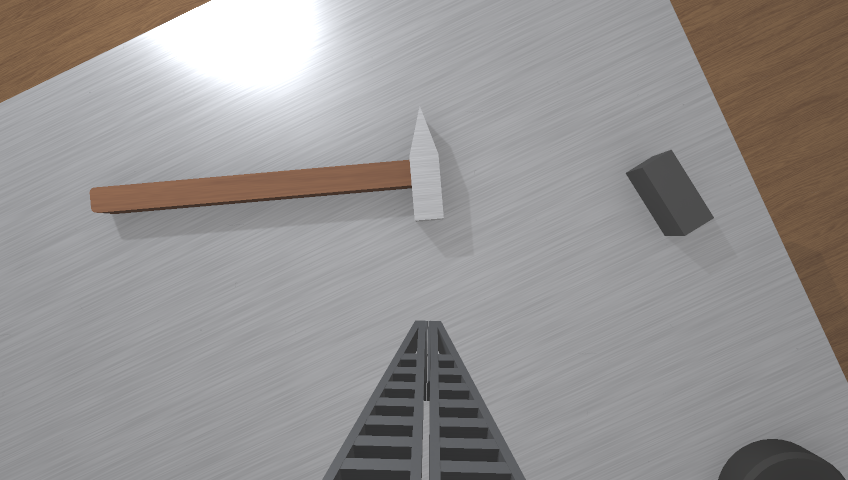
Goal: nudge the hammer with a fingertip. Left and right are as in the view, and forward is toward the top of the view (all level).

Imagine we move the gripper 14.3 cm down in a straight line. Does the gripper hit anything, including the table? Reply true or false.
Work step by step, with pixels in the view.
Path of the gripper's tip: [427, 330] to [428, 285]
Height above the table: 12.8 cm to -1.6 cm
After 12.5 cm, a finger hits the table at [423, 294].
Answer: true
